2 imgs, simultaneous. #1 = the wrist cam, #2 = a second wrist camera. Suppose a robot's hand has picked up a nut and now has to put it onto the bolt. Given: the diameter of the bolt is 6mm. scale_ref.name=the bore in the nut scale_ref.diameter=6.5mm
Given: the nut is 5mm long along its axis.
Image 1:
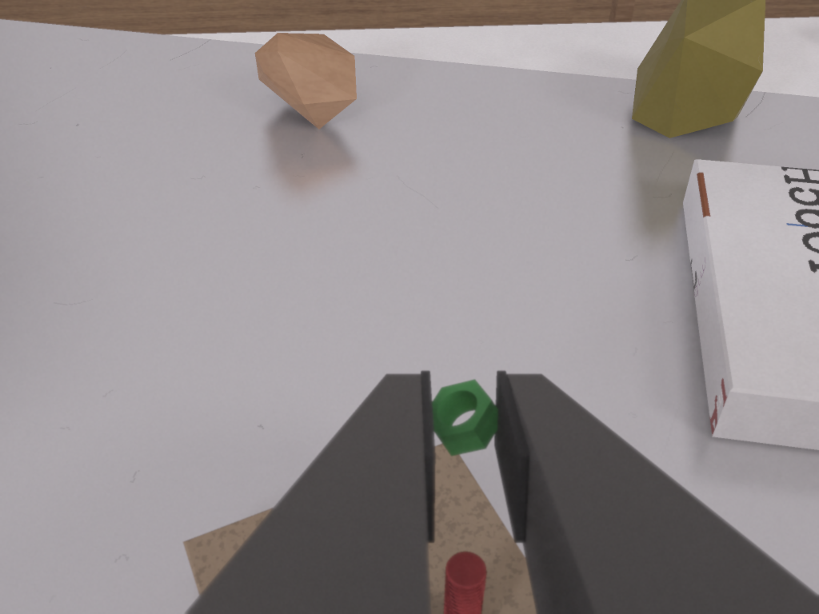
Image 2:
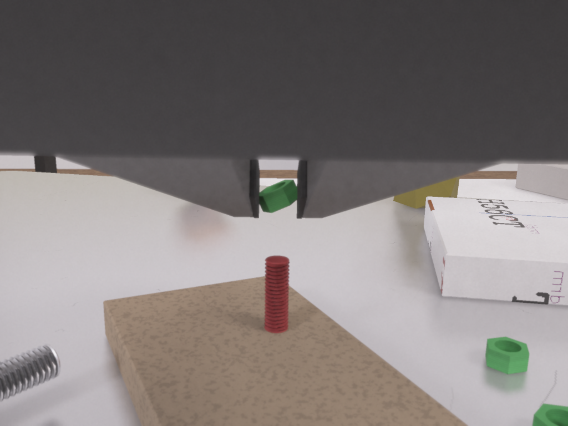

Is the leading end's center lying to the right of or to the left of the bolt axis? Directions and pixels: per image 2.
Right
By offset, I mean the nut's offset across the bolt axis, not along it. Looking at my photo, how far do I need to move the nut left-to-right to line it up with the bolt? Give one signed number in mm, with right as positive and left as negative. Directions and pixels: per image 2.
-1.0 mm
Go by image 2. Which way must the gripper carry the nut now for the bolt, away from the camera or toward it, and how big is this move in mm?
Toward the camera, 18.6 mm.
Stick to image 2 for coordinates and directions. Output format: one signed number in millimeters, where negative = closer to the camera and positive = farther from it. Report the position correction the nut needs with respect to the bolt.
-18.6
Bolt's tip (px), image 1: [466, 568]
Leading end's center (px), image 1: [470, 427]
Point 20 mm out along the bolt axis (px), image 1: [473, 485]
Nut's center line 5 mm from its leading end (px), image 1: [457, 408]
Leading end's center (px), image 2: [282, 204]
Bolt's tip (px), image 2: [277, 259]
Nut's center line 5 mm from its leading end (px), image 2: [274, 187]
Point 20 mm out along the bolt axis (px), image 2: [278, 176]
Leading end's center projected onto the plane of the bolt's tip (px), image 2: [281, 236]
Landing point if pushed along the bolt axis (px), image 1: [467, 462]
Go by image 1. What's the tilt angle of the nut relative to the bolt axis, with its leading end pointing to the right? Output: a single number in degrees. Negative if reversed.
25
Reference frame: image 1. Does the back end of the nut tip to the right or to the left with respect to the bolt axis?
Left
